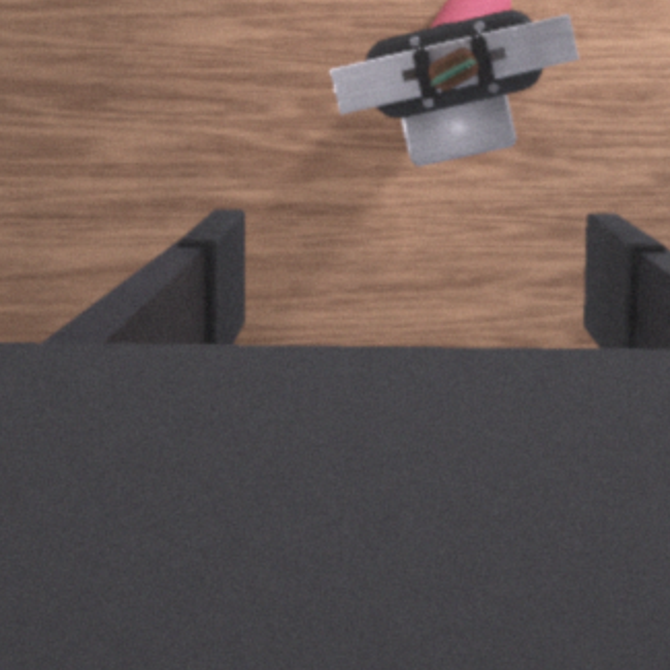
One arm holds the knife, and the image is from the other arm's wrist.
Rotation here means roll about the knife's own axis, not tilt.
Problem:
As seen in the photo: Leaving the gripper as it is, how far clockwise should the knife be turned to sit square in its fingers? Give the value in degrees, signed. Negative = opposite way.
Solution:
15.2
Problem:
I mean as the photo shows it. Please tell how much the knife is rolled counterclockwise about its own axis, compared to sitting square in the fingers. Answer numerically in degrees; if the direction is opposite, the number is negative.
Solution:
15.2
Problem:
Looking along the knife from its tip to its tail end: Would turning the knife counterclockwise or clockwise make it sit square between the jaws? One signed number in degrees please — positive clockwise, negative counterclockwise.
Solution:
15.2
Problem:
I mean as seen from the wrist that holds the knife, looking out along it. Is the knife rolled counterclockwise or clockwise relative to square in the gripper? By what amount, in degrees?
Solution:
15.2° clockwise
